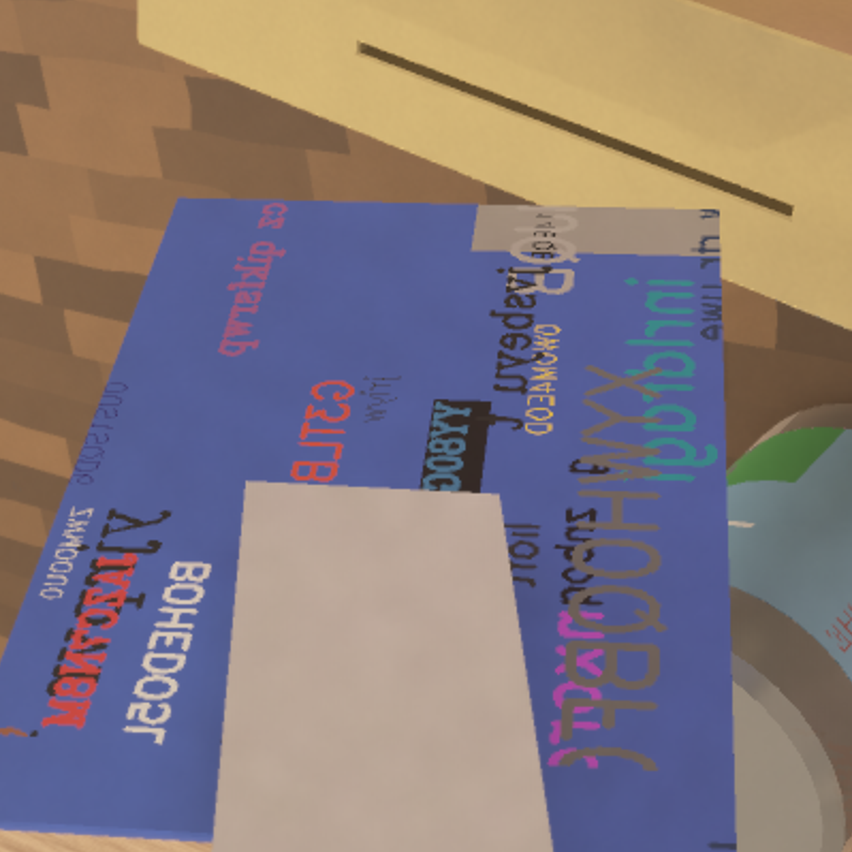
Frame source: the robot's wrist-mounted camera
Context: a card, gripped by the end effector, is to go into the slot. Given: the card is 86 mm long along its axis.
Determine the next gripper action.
Swing the card's rear end 21° up in the image and 21° farther from the camera, pivoting on its leading end. Roll it 6° clockwise, as seen from its rear end. Then guide it straight in.
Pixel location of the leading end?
(444, 206)
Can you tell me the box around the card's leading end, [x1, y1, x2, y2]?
[191, 197, 704, 216]
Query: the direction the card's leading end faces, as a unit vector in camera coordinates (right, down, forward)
[0.12, -0.64, 0.76]
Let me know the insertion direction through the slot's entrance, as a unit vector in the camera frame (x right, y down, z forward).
[0.59, -0.50, 0.64]
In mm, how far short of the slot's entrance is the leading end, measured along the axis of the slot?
23 mm
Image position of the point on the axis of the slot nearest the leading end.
(444, 206)
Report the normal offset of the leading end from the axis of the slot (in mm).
0
